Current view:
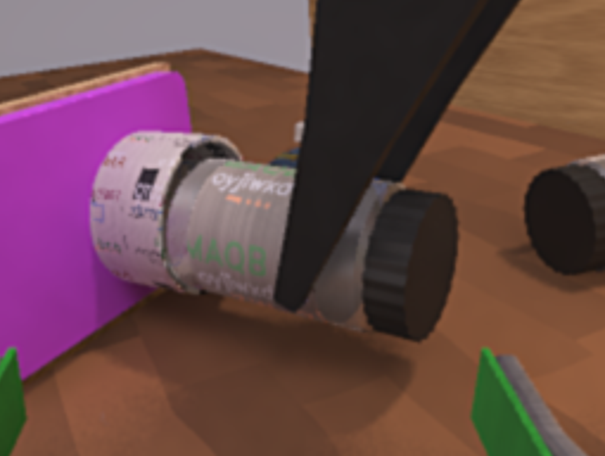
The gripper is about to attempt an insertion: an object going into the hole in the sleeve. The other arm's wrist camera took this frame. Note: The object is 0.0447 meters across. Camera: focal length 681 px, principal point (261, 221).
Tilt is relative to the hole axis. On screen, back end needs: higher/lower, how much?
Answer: Higher, 3°
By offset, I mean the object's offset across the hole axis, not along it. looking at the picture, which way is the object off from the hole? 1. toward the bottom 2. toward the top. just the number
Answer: 1
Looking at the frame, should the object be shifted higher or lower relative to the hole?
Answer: Higher
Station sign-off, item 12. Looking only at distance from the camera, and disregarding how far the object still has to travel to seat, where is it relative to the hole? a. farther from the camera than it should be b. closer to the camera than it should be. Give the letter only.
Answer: b
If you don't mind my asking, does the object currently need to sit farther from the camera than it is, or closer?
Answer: farther
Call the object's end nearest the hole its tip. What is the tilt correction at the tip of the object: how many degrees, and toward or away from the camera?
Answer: 2° toward the camera
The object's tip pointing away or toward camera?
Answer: away
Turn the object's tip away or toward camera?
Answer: toward
